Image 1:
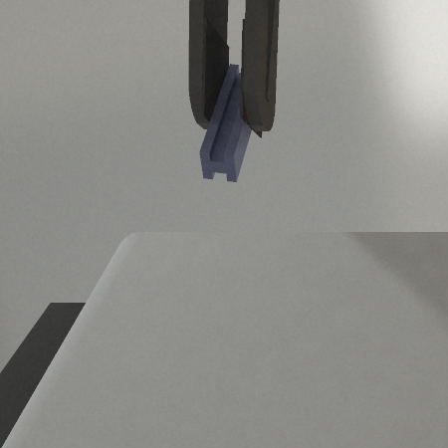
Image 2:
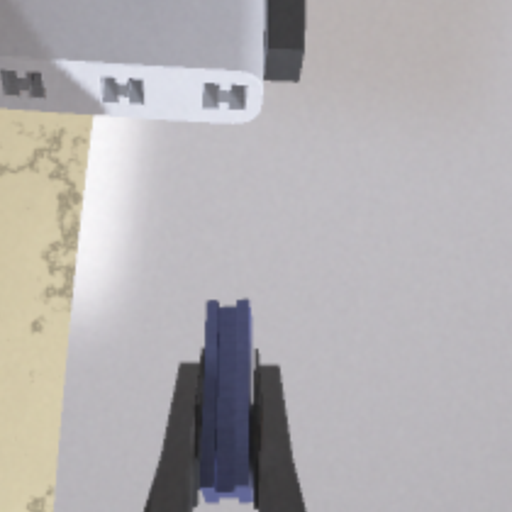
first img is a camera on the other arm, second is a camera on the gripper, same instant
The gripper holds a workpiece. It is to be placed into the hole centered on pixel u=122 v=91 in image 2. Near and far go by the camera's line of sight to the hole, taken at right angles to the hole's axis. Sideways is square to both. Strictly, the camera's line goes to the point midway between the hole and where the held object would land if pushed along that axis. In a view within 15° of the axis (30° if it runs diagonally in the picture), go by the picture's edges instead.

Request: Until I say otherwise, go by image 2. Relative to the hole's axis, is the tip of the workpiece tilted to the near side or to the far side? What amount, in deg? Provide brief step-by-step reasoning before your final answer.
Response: If it were straight, the workpiece would be seen about 67° from end-on
It's seen about 58° from end-on
Its rear end leans 67 - 58 = 9° to the near side, so its tip points to the far side
So: 9 degrees to the far side
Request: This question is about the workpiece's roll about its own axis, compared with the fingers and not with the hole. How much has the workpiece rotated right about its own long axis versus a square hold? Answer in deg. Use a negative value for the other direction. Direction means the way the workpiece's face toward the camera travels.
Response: -7
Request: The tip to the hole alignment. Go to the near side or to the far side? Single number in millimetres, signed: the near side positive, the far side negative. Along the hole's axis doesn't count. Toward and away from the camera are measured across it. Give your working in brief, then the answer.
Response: Image 2: tip at (229, 311), hole at (122, 91)
Image 1: tip at (218, 167), hole at (280, 269)
Let g be the gap along the axis, d the offset away from image 2's camera, and s the offset to the right in image 2
s ≈ 26.9 mm
In image 2 it looks 42.2 mm out along the axis: 0.81 g + 0.59 d - 0.05 s = 42.2
In image 1 it looks 20.7 mm out along the axis: 0.62 g - 0.71 d - 0.33 s = 20.7
Solving: g = 51.4 mm, d = 3.2 mm
So: 3.2
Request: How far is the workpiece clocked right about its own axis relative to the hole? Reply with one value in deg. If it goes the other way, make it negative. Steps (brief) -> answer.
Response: Across its tip, its midline runs from (208, 311) to (250, 310)
Matched to the hole, that would run from (208, 310) to (250, 312)
So it's rolled about 9° left
So: -9
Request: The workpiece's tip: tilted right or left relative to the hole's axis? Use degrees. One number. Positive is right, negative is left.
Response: 0
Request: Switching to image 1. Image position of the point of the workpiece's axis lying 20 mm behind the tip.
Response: (232, 121)
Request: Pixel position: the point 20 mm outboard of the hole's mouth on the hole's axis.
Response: (296, 217)
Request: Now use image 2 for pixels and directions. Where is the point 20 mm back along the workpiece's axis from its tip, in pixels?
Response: (228, 396)
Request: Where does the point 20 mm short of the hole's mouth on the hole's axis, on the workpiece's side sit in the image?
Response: (112, 164)
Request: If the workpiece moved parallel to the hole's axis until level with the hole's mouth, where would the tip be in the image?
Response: (235, 110)
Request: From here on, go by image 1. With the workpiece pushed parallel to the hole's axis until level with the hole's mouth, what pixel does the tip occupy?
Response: (160, 286)
